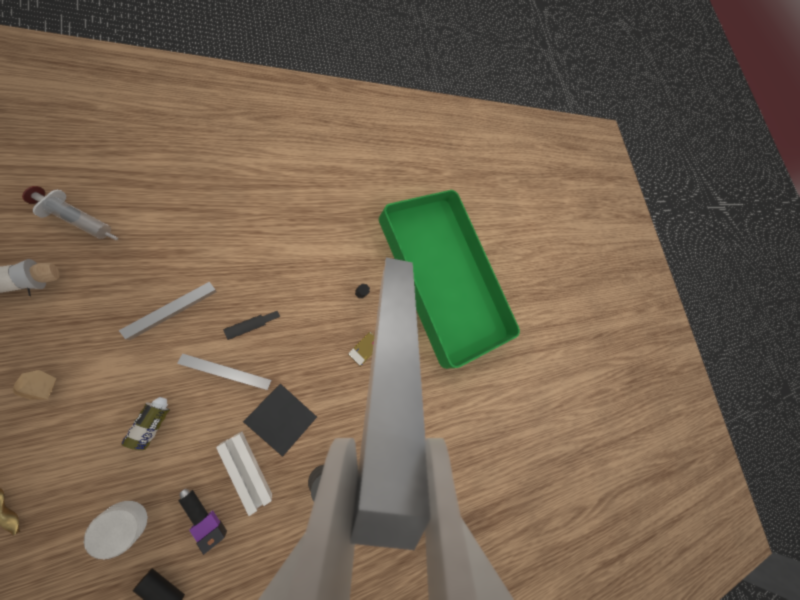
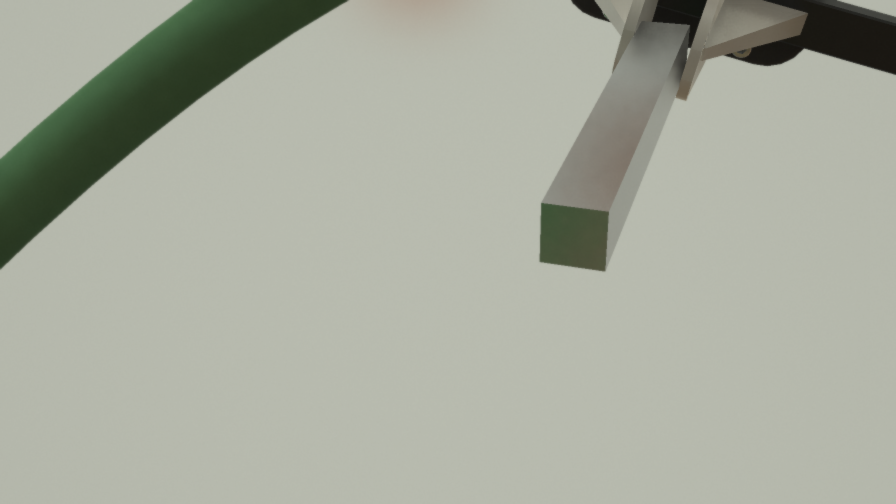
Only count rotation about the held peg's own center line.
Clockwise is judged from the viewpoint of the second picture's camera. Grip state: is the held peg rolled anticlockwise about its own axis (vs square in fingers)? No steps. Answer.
Yes

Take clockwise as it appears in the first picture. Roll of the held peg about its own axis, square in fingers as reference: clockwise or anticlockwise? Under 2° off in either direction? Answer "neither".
Clockwise
